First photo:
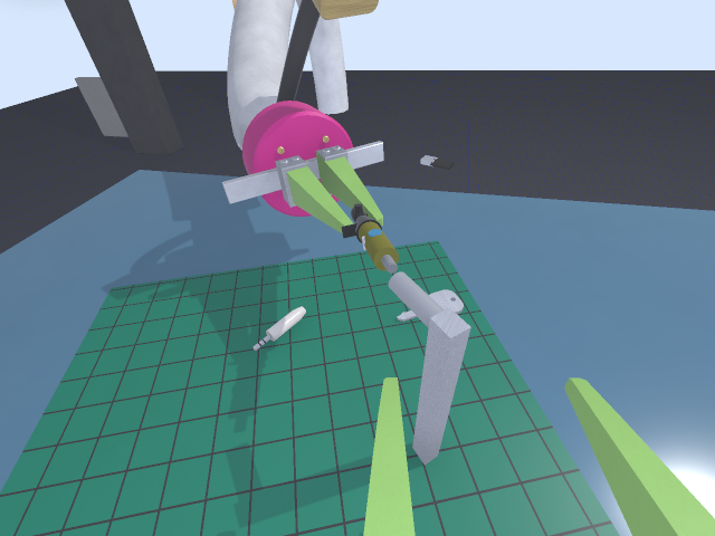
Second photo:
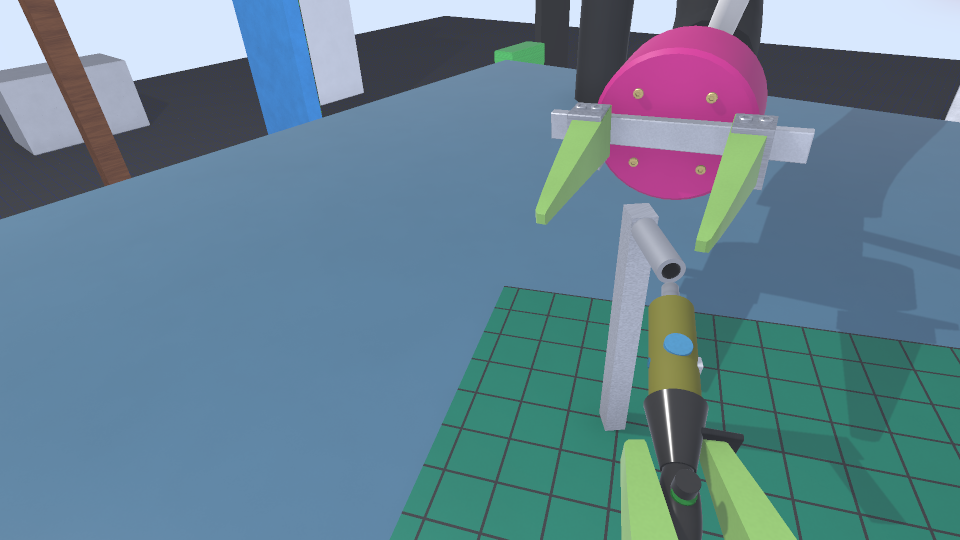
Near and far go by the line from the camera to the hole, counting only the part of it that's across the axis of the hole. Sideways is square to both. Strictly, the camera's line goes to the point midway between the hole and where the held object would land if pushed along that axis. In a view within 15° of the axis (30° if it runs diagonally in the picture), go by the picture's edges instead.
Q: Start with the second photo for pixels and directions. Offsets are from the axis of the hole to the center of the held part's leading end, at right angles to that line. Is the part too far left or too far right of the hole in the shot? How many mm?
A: Left, 2.7 mm
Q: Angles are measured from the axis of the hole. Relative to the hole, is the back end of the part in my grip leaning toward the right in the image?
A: No
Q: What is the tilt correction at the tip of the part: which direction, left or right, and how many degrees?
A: Left, 19°
